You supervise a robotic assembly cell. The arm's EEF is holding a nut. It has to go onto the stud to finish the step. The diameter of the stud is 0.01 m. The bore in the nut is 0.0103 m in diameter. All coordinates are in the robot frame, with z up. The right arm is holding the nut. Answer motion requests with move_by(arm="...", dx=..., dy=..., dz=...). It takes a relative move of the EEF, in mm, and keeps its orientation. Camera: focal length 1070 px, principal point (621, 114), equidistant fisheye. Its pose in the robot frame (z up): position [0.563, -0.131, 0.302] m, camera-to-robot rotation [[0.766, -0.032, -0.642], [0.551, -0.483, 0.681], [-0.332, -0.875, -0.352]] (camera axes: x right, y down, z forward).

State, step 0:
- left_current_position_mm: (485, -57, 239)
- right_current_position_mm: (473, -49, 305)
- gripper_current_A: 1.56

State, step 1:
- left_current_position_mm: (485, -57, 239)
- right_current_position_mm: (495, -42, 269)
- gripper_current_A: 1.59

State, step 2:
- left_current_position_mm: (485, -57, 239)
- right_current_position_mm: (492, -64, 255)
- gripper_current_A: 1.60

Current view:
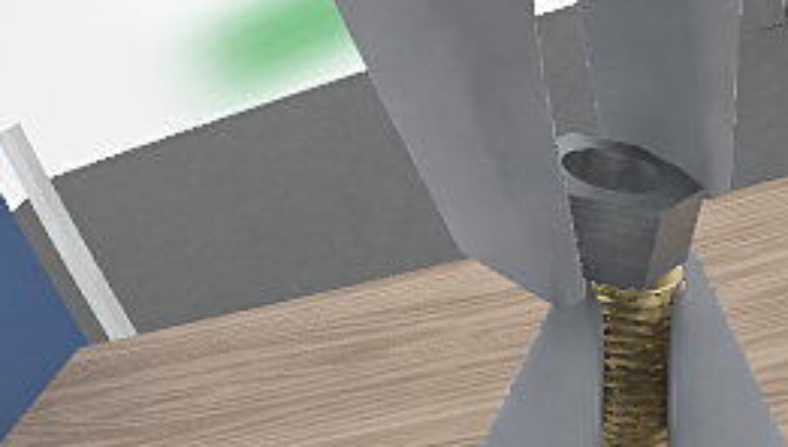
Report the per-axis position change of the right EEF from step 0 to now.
(19, -15, -50)

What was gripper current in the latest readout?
1.60 A

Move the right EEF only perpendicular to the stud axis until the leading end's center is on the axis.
move_by(arm="right", dx=2, dy=4, dz=-1)
